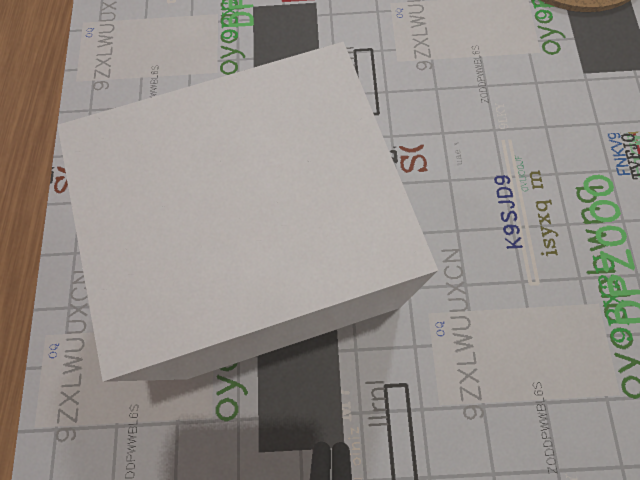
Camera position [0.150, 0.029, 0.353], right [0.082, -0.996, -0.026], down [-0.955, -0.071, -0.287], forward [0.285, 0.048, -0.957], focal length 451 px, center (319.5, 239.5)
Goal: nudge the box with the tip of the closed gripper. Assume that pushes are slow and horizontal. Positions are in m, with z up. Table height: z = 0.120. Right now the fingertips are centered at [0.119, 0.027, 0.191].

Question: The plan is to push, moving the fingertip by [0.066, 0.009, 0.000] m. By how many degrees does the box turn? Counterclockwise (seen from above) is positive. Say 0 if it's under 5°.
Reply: 12

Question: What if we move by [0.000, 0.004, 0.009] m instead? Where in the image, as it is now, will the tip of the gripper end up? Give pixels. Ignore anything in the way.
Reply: [318, 479]

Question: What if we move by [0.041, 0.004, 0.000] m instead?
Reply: [329, 345]
